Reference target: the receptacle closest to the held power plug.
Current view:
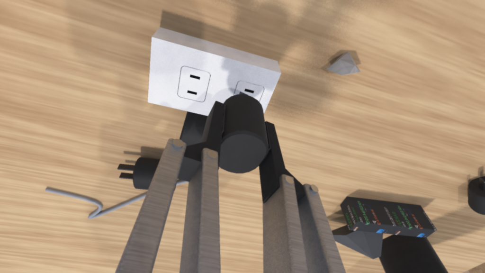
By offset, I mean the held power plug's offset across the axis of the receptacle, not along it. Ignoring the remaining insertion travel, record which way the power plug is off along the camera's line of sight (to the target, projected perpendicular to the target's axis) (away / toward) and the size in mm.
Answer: Toward, 3.1 mm
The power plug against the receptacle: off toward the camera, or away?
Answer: toward the camera
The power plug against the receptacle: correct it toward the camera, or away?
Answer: away
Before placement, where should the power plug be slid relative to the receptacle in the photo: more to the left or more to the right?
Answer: It should be slid more to the right.
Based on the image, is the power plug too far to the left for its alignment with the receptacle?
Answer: Yes
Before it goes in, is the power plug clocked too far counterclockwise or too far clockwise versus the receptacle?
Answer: clockwise
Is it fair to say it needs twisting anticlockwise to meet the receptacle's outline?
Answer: Yes
